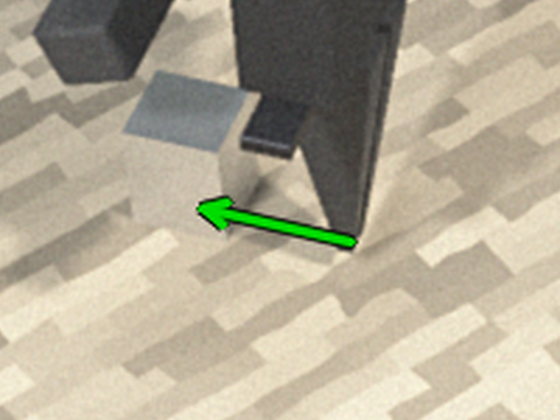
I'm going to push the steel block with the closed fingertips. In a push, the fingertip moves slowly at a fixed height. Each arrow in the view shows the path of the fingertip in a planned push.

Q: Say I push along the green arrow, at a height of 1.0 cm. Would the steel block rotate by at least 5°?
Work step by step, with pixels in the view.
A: The push goes from (351, 242) to (203, 208).
In the view, it goes mostly left.
The center of mass is at (191, 156). Projected to the push's height, it's at (194, 178).
The push's line passes below the center of mass.
Pushing left, below the center of mass, turns it clockwise.
Answer: Yes
